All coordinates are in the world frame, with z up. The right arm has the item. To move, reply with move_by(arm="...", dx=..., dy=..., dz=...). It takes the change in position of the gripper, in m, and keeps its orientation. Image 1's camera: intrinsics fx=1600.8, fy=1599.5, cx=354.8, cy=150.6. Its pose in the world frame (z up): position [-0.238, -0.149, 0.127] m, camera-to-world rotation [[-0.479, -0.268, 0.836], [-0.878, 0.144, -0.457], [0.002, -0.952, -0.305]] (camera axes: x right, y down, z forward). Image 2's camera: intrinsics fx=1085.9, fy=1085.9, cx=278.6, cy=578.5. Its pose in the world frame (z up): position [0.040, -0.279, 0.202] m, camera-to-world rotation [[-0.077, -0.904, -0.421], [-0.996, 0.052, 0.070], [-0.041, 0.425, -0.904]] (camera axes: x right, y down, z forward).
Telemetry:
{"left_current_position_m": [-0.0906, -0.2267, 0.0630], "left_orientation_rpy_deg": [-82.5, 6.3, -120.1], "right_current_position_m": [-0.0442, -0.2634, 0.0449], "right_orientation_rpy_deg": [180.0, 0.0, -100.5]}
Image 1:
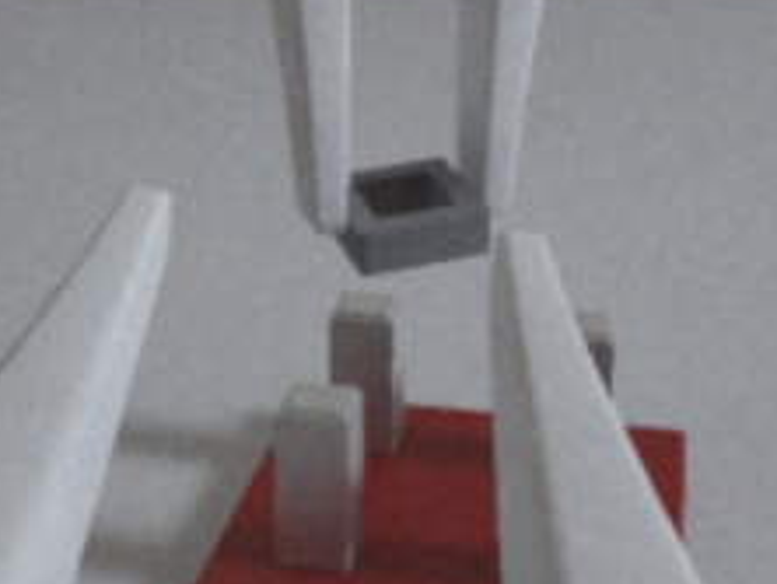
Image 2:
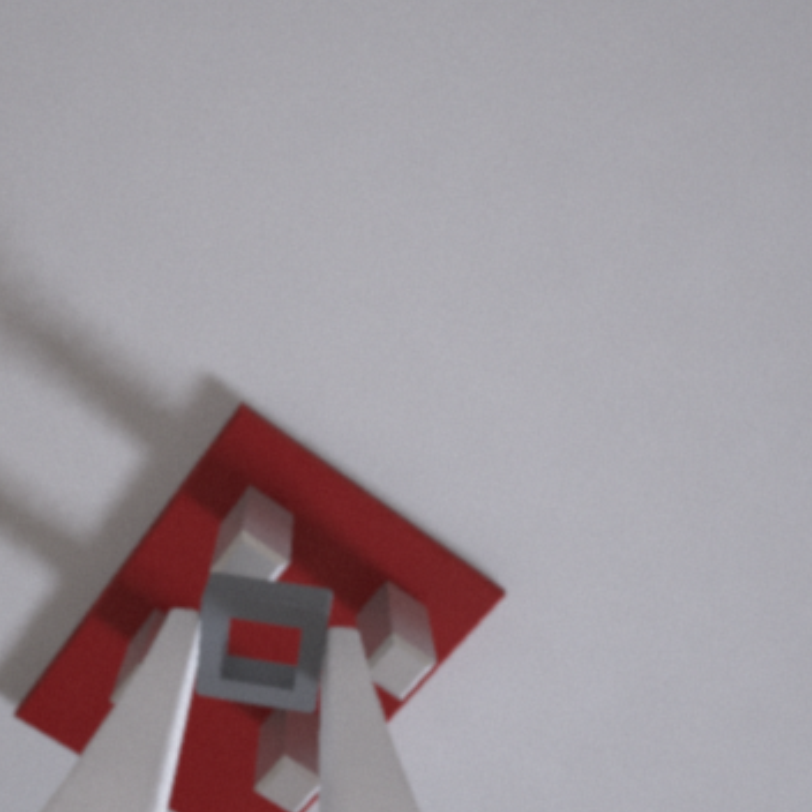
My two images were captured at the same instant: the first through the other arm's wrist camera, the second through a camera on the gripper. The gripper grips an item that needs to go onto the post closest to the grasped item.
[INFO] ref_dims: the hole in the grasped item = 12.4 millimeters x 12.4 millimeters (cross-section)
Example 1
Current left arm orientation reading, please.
[-82.5, 6.3, -120.1]

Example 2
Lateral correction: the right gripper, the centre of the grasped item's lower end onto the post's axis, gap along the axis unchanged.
move_by(arm="right", dx=0.0057, dy=0.0032, dz=0.0000)
